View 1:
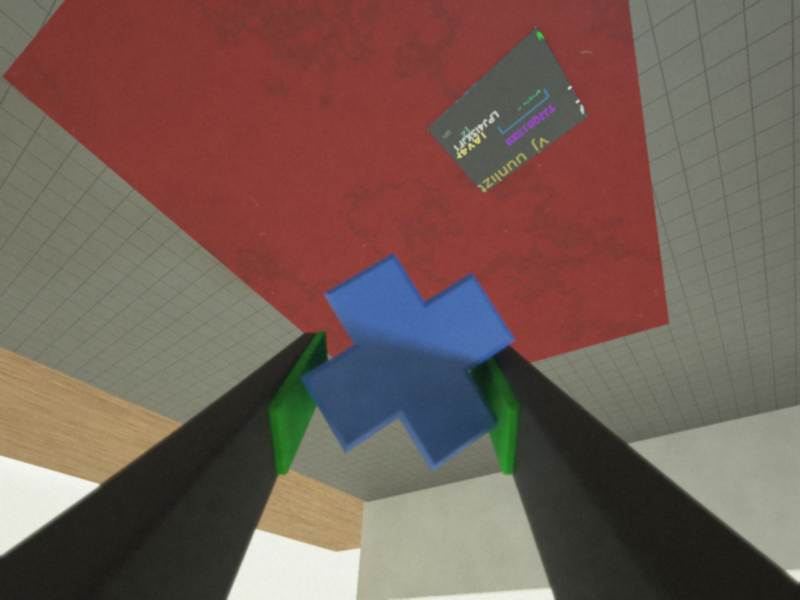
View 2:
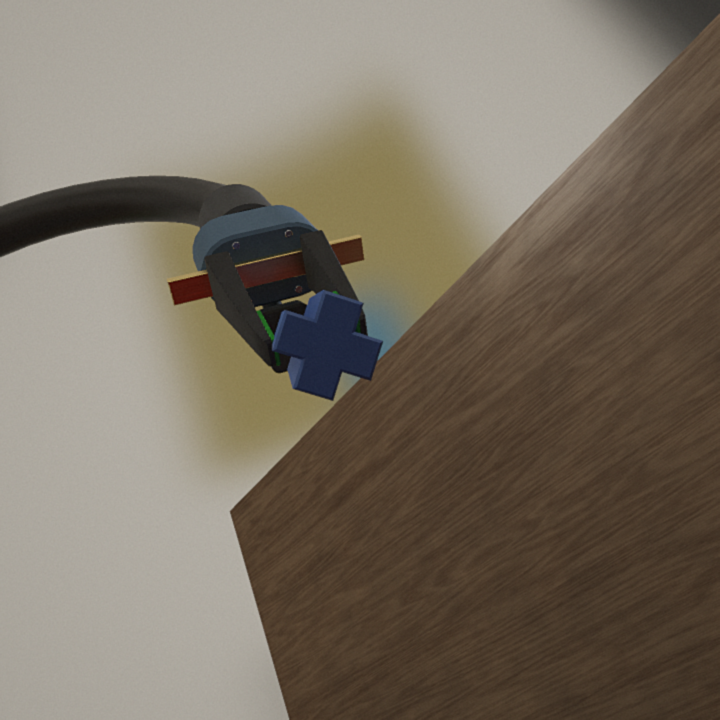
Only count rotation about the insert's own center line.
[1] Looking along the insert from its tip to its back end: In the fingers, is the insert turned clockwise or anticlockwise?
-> Clockwise
